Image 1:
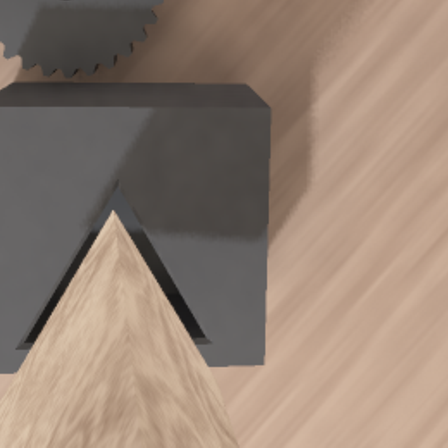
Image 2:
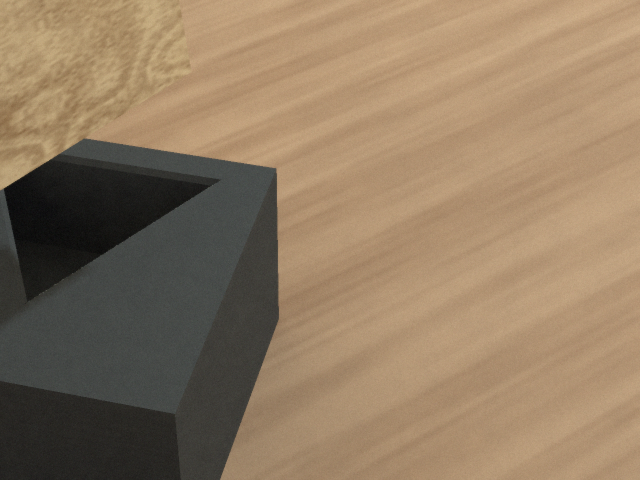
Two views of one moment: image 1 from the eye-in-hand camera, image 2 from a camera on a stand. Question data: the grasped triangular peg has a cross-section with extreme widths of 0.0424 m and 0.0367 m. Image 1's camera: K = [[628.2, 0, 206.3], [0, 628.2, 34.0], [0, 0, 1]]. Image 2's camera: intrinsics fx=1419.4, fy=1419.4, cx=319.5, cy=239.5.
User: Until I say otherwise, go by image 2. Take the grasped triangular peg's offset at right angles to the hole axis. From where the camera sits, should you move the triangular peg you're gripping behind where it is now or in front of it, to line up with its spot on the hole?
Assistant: Behind
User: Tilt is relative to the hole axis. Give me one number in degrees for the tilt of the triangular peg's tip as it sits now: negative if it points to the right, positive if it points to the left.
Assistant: -5.1°
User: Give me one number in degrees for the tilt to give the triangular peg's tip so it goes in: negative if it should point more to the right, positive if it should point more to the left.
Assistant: +5.1°
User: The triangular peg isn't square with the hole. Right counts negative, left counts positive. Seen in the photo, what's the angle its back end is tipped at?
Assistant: 5.1°
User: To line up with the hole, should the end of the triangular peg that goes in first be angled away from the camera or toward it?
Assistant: away
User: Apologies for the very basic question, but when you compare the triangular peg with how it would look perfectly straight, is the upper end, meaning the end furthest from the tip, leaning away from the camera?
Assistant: Yes
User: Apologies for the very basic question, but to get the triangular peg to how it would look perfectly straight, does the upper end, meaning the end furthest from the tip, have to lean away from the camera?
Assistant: No
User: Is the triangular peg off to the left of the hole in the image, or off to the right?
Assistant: It's off to the left.
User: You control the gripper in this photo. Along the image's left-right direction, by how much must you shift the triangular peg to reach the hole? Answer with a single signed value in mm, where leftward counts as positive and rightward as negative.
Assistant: -2 mm
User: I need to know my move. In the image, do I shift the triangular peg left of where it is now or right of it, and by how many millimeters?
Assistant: Right of it, 2 mm
